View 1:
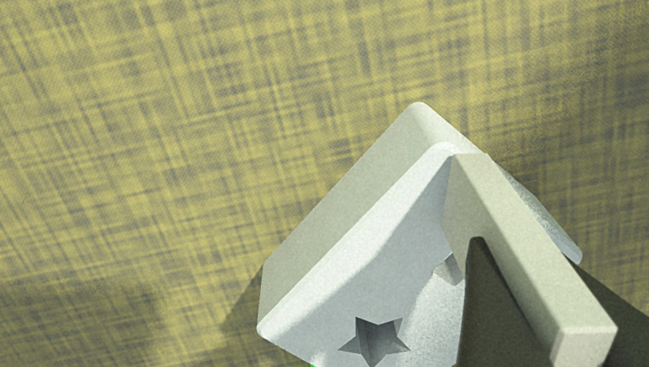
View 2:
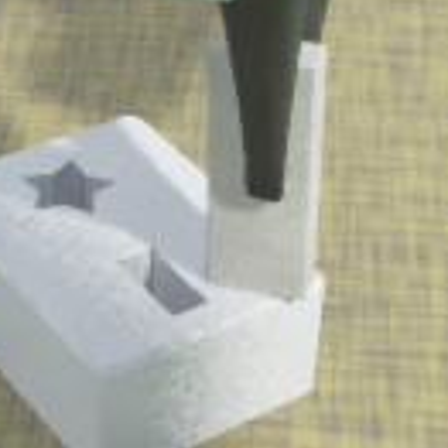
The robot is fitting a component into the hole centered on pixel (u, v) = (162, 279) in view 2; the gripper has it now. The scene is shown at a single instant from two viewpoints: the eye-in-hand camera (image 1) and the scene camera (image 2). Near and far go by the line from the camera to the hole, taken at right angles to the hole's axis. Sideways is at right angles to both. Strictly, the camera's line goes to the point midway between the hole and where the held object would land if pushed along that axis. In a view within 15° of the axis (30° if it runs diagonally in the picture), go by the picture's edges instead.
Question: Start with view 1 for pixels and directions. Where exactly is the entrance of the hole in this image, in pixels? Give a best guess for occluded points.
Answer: [472, 255]
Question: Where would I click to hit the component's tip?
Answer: [463, 191]
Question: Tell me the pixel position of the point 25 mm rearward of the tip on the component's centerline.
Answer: [499, 255]
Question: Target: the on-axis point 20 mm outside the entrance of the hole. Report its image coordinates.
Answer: [499, 307]
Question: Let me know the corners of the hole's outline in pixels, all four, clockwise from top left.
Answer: [432, 273], [491, 219], [514, 237], [455, 288]
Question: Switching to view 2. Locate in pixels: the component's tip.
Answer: [260, 281]
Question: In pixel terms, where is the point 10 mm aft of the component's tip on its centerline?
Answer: [261, 242]
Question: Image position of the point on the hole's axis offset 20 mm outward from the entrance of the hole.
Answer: [164, 199]
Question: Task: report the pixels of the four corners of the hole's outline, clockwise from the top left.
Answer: [116, 259], [152, 245], [209, 299], [173, 314]
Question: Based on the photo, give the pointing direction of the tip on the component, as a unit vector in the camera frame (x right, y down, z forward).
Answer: [-0.03, 0.78, 0.62]
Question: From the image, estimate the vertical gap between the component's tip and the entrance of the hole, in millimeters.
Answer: 0.5
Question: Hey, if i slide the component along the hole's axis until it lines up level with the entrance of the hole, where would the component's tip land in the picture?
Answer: [260, 283]
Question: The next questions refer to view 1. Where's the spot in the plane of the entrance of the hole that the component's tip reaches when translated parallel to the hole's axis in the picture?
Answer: [462, 189]
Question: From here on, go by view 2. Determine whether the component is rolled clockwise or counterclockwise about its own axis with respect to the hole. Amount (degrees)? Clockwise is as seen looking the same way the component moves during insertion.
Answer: 38.3° counterclockwise
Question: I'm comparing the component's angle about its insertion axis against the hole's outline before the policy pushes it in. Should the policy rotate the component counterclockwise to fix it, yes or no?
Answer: No.
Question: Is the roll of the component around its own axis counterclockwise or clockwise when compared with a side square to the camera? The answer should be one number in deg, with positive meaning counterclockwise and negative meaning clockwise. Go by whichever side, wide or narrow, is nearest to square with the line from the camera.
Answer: -14.5
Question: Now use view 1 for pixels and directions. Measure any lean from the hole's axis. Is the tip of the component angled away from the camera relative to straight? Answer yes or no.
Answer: no
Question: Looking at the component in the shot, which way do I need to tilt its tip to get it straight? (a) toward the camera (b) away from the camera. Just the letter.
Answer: b
